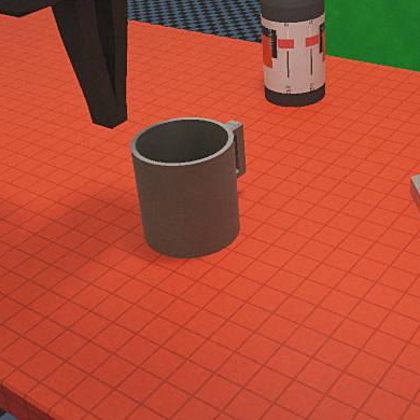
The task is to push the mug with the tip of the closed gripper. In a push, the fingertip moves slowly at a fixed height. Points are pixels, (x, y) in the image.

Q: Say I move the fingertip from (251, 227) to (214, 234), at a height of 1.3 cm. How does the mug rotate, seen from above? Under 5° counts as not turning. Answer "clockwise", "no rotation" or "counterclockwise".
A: clockwise
